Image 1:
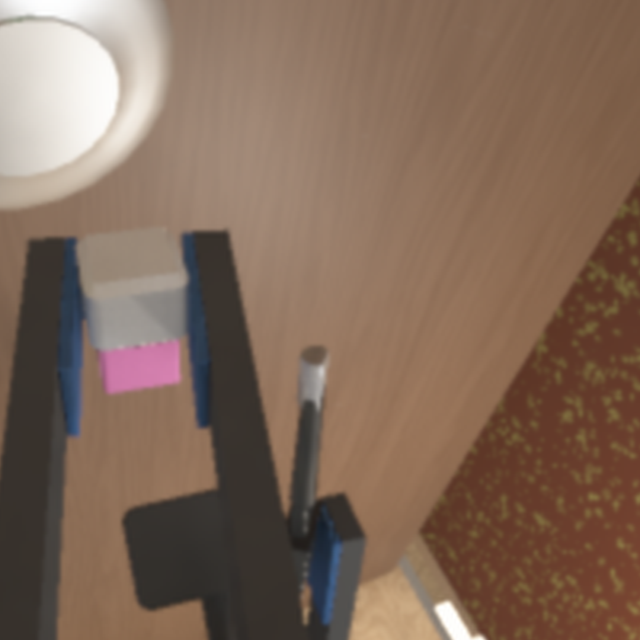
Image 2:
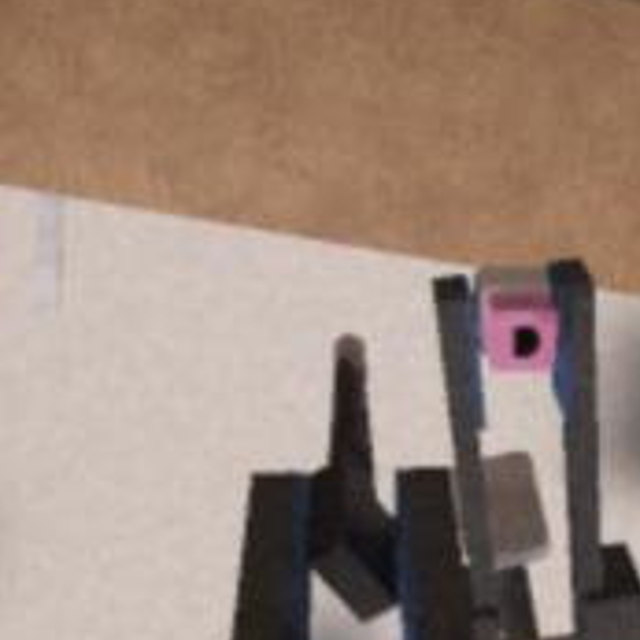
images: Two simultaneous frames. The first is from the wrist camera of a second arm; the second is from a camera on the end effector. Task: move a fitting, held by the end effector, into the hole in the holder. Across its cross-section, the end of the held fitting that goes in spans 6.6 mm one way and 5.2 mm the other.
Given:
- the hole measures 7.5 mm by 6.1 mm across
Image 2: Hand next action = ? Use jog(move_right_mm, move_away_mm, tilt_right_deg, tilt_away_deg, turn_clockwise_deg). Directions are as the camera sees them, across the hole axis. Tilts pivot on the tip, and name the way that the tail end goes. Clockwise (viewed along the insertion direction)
jog(34.5, 9.9, 1, -4, 32)
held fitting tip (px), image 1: [316, 355]
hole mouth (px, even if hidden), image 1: [136, 361]
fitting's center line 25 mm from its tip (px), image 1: [308, 445]
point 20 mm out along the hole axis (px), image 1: [141, 435]
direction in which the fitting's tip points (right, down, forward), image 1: [0.01, -0.80, -0.59]
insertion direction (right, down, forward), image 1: [0.02, -0.76, -0.65]
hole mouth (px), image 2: [523, 341]
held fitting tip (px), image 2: [349, 348]
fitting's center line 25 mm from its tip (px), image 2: [350, 416]
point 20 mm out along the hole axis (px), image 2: [539, 384]
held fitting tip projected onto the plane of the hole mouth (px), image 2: [349, 331]
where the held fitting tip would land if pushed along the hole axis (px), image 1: [321, 322]
